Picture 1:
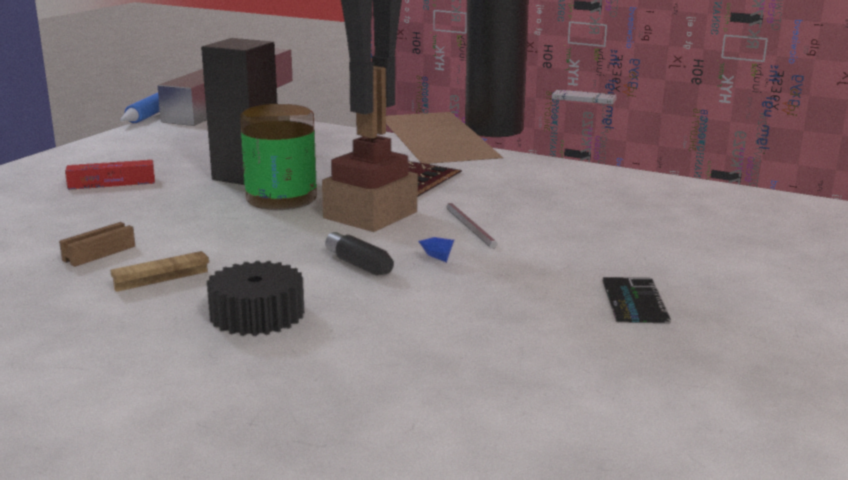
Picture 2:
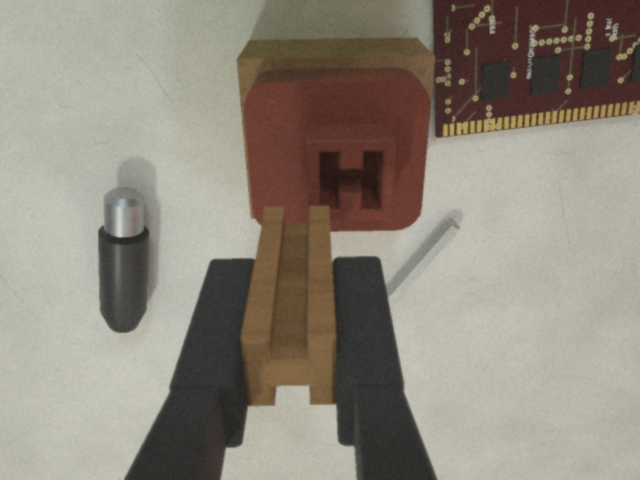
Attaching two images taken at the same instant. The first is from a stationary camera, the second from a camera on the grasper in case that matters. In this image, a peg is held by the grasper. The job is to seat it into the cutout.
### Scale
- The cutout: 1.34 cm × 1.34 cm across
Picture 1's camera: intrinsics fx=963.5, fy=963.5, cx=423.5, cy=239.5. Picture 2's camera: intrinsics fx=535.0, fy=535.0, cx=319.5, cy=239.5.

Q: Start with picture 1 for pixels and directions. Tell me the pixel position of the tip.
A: (371, 134)
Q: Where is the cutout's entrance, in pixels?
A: (371, 138)
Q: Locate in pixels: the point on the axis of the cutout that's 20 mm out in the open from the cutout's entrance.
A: (371, 108)
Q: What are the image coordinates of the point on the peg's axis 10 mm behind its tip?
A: (371, 119)
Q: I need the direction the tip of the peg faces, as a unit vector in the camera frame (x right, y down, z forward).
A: [-0.01, 0.93, 0.37]
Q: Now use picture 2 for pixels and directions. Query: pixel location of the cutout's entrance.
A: (351, 182)
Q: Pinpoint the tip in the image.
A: (298, 233)
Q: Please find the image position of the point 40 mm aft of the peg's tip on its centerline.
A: (290, 365)
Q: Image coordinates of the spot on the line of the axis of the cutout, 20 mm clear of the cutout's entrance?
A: (356, 226)
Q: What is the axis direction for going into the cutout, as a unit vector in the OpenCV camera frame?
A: [0.00, -0.49, 0.87]
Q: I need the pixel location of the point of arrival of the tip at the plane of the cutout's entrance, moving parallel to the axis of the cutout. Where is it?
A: (299, 218)
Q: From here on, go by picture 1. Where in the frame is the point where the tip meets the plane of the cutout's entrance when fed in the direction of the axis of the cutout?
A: (371, 145)
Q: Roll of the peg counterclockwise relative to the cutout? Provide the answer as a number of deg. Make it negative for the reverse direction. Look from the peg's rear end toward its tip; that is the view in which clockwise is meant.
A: 0
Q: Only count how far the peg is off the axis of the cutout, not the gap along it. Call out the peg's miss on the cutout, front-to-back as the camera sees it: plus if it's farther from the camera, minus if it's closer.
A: -14.2 mm
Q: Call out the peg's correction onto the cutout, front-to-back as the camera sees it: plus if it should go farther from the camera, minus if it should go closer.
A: +14.2 mm
